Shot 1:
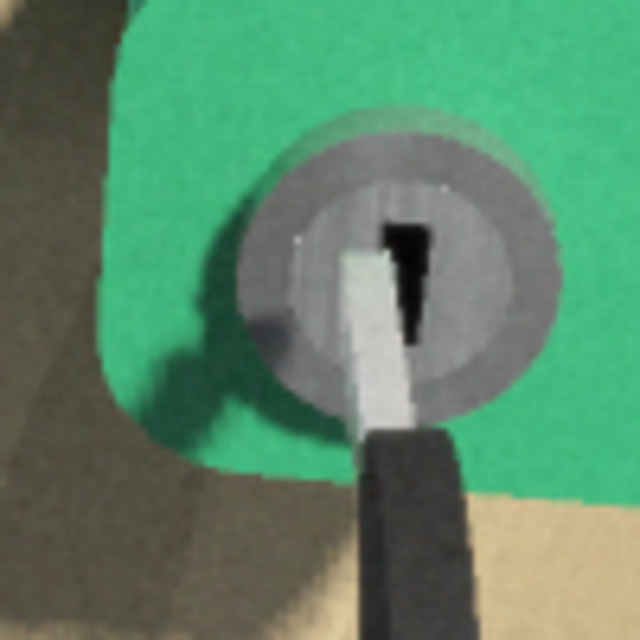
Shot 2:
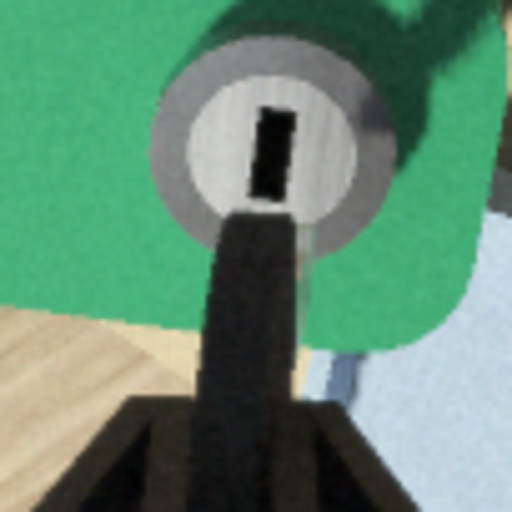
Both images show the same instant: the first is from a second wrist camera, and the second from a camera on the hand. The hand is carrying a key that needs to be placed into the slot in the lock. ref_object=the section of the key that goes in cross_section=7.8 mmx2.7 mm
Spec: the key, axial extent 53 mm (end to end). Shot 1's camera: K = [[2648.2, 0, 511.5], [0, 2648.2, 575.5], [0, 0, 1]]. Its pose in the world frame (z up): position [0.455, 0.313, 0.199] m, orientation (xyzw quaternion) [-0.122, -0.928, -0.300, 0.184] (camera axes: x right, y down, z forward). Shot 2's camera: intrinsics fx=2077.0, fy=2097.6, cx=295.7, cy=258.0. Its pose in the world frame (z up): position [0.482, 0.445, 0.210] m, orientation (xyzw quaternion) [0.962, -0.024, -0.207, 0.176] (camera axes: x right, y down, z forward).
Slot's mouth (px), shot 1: [400, 284]
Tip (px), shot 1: [362, 282]
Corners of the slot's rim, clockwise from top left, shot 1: [382, 221], [433, 226], [417, 345], [368, 341]
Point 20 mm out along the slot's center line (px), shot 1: [409, 435]
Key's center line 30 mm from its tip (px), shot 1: [399, 600]
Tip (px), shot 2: [297, 244]
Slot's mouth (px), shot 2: [272, 154]
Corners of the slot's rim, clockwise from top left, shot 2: [259, 105], [297, 110], [284, 203], [246, 198]
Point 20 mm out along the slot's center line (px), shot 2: [260, 260]
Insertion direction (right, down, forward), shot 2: [0.03, -0.43, 0.90]
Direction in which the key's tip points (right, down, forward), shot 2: [0.08, -0.31, 0.95]
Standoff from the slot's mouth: 8.4 mm
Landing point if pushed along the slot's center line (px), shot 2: [300, 201]
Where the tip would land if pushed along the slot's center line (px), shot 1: [360, 224]

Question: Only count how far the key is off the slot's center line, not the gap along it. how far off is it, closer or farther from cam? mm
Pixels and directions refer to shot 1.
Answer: closer, 4.1 mm

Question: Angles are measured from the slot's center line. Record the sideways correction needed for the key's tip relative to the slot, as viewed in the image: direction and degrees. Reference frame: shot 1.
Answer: Right, 3°

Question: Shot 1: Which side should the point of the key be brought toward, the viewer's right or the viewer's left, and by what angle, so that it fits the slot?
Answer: The viewer's right, 3°

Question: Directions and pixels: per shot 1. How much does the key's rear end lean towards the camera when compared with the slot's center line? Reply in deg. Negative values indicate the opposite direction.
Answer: -7

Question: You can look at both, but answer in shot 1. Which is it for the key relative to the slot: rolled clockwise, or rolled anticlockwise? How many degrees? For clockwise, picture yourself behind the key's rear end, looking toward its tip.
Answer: Anticlockwise, 6°

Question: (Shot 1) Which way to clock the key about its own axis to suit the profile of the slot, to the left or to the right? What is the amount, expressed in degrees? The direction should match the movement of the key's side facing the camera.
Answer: Right, 6°

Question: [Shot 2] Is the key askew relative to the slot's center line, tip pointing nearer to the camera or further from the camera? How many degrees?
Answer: Further, 7°

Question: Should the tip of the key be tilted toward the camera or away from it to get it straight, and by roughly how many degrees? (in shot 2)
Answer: Toward the camera, 7°
